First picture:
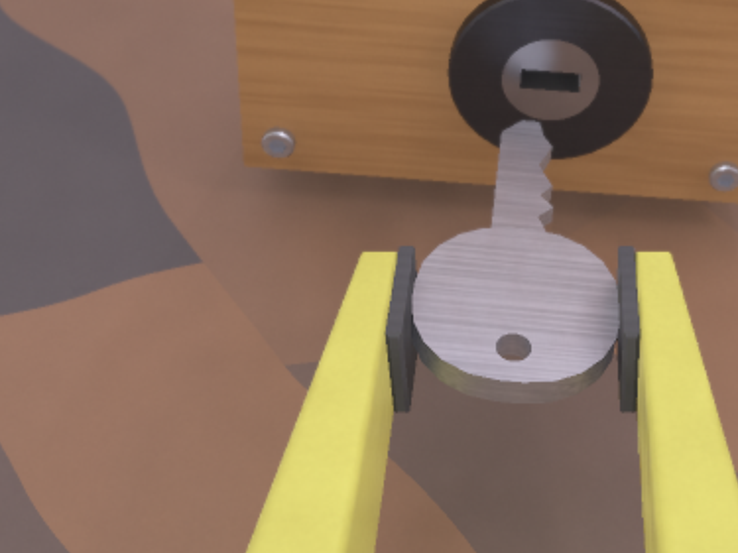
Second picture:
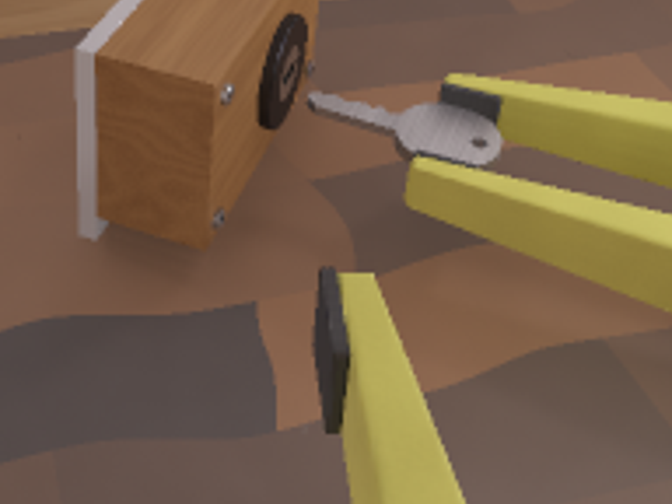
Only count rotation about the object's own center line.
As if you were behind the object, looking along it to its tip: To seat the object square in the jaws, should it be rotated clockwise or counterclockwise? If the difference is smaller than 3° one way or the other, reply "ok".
Counterclockwise

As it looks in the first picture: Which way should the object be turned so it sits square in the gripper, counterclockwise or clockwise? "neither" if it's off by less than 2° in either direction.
Counterclockwise

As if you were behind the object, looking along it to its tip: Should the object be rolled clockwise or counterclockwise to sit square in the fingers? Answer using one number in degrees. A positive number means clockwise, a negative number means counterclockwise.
-6

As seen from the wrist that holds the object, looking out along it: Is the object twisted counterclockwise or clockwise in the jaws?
Clockwise
